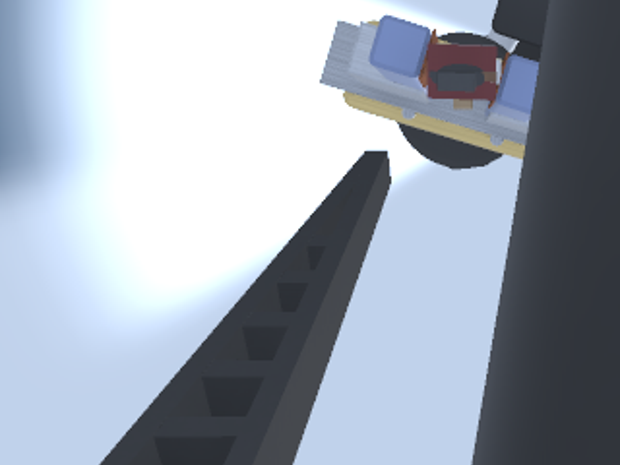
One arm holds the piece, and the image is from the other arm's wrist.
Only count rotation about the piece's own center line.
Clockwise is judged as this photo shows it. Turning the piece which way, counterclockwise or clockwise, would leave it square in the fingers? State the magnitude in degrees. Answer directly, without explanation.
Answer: Clockwise, 15.2°

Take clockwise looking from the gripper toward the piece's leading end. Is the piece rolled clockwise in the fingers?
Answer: Yes
